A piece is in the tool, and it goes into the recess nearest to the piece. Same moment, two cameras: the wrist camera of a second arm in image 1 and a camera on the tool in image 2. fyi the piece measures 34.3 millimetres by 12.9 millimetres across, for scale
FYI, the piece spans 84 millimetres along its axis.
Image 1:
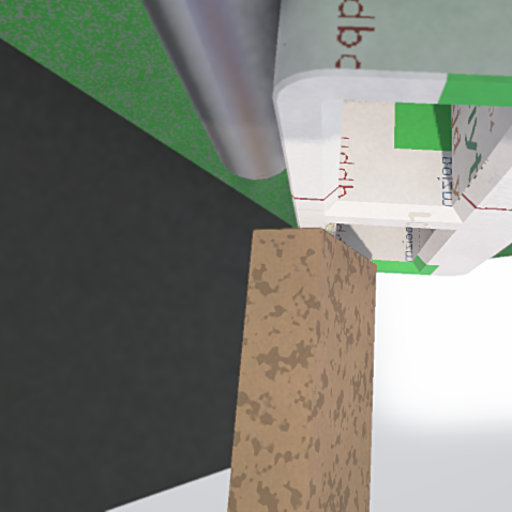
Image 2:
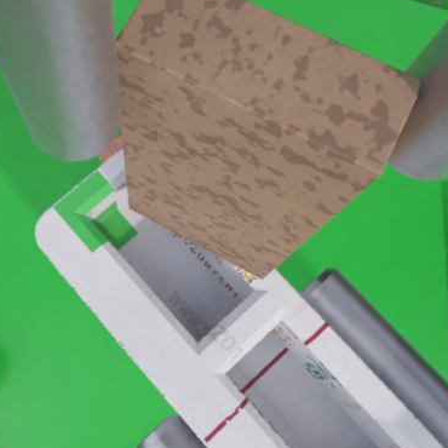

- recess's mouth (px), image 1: (379, 251)
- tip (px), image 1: (321, 248)
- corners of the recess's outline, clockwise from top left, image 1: (336, 226), (442, 231), (412, 270), (334, 265)
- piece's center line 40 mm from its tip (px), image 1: (308, 469)
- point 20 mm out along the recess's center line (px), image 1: (376, 356)
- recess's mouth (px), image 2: (168, 250)
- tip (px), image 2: (206, 219)
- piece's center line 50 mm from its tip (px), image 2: (232, 152)
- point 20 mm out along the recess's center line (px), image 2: (171, 232)
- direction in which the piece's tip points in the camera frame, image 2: [0.04, 0.31, 0.95]
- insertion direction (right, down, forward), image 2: [0.04, 0.31, 0.95]
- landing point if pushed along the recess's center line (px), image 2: (206, 219)
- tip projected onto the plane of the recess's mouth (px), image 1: (321, 247)

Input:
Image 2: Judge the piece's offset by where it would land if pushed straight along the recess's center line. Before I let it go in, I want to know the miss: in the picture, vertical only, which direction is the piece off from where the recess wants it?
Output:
Up

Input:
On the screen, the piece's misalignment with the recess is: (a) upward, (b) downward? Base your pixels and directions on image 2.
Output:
(a) upward

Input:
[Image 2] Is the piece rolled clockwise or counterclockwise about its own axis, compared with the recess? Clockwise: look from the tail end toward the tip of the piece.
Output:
counterclockwise

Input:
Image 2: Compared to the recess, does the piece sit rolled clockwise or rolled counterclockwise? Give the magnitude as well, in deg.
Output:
counterclockwise, 20°

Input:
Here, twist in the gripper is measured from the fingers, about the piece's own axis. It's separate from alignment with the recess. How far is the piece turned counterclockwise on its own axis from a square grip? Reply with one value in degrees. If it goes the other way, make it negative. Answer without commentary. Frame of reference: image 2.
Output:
-25

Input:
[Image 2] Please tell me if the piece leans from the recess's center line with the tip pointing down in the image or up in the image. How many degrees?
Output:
0°

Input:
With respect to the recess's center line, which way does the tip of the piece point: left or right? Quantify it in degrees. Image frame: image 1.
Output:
0°

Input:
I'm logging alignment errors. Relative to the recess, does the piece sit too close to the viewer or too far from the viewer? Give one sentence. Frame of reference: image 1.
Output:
It sits too close to the viewer.
